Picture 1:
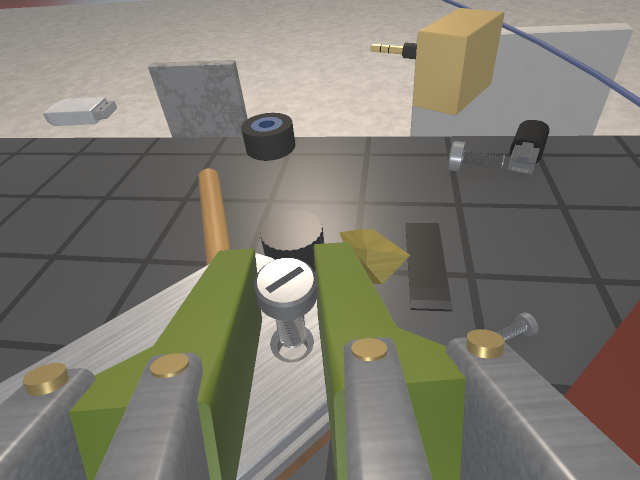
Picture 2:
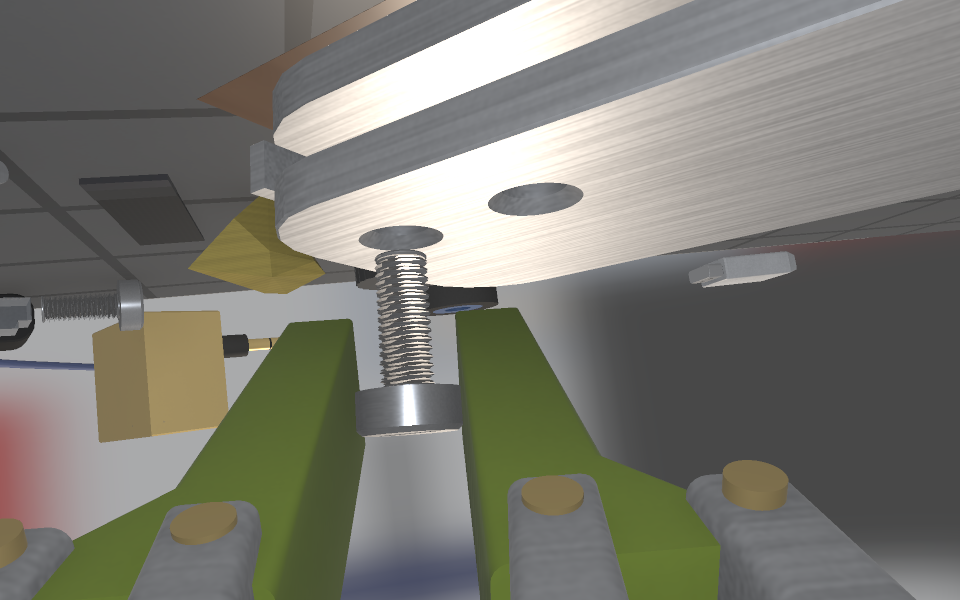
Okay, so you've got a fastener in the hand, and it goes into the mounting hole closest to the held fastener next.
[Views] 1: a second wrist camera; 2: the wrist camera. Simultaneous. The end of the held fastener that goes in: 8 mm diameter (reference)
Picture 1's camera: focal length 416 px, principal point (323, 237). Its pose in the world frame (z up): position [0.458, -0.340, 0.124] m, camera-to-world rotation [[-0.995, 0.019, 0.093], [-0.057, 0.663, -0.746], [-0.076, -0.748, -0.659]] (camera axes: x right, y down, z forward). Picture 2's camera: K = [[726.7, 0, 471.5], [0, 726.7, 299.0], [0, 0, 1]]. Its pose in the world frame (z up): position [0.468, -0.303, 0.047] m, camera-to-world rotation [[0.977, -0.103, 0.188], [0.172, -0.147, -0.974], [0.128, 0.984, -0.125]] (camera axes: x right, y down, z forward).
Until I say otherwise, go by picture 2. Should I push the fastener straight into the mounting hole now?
Yes. It's lined up and straight, so guide it straight in.
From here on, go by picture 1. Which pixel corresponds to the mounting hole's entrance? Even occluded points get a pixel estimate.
(292, 342)
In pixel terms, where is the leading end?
(292, 336)
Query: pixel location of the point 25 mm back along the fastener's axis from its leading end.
(285, 281)
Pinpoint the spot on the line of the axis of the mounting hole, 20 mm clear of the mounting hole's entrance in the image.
(286, 301)
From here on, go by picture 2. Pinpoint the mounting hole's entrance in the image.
(401, 238)
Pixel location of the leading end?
(400, 256)
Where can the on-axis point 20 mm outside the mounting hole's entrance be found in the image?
(409, 372)
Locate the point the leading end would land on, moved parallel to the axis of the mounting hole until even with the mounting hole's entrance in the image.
(399, 239)
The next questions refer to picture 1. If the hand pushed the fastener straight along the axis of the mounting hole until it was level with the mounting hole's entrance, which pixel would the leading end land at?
(292, 341)
